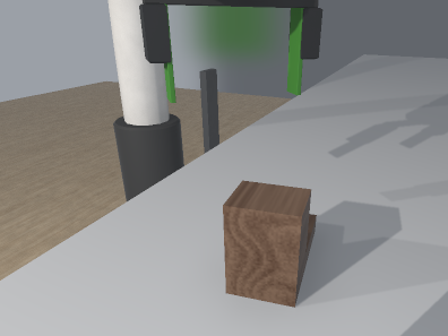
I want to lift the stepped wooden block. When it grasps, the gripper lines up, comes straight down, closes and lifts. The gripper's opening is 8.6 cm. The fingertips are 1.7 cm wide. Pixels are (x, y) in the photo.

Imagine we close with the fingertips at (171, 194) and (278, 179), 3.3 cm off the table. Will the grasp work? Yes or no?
No
